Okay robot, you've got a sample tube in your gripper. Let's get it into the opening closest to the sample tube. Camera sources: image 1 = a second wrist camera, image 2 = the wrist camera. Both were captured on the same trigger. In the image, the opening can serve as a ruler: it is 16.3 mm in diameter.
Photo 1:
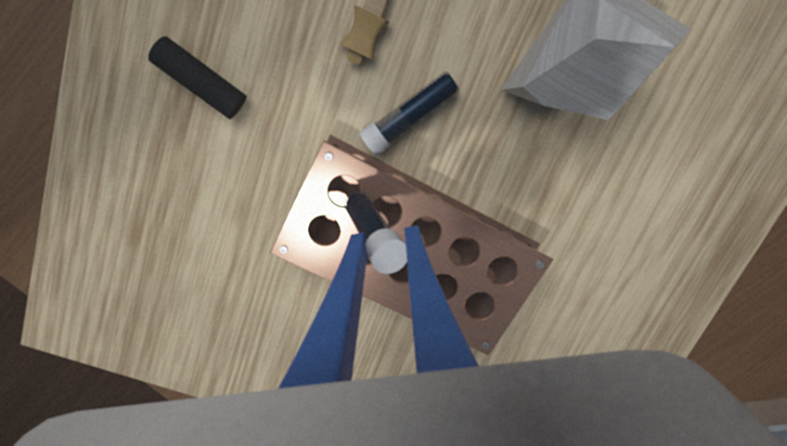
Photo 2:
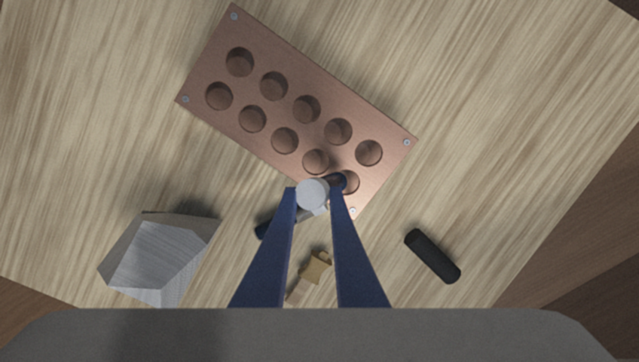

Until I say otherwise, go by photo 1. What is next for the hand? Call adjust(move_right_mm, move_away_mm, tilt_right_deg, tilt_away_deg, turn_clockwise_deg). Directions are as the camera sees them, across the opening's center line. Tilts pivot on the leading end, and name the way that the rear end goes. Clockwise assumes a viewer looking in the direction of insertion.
adjust(-7.0, -0.6, -20, -2, 0)

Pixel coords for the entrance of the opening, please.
[344, 191]

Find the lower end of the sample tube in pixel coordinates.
[355, 202]

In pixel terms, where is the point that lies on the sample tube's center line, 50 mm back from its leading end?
[387, 252]

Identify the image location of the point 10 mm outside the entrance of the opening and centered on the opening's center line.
[342, 196]

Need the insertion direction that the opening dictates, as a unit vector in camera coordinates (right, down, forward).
[0.00, -0.30, 0.95]

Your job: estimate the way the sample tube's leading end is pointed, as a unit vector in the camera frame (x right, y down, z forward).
[-0.31, -0.43, 0.85]

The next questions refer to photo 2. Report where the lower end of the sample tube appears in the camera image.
[337, 181]

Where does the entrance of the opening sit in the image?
[346, 182]

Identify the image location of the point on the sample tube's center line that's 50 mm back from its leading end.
[312, 193]

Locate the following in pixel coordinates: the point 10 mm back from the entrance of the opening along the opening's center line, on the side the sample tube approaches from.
[347, 187]

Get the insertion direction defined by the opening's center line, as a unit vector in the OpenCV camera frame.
[0.00, -0.31, 0.95]

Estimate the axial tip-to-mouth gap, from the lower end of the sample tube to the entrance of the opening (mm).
9.4 mm

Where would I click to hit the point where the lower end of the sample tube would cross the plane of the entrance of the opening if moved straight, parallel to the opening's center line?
[336, 177]

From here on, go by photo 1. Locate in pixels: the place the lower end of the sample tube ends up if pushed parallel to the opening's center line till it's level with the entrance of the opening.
[357, 197]

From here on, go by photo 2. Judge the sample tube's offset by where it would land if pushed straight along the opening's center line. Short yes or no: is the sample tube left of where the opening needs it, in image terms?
Yes

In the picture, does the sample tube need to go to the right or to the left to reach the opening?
It needs to go to the right.
